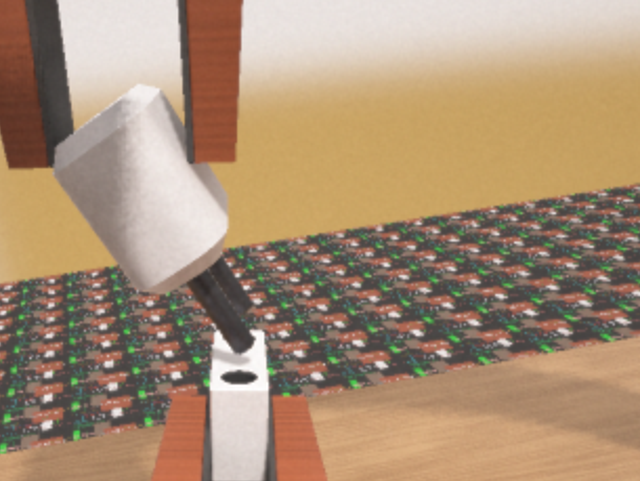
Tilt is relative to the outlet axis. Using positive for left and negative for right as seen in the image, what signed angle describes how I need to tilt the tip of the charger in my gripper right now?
33°
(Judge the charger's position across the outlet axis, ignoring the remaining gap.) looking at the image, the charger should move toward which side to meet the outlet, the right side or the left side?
the left side
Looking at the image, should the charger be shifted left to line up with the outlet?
Yes
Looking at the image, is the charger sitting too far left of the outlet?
No
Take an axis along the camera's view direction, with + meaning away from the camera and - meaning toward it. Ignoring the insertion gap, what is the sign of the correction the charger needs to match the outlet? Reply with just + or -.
-
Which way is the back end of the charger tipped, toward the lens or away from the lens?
Toward the lens
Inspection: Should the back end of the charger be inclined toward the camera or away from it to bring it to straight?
The back end should be inclined 2° away from the camera.
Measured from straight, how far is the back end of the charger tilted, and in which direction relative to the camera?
2°, toward the camera
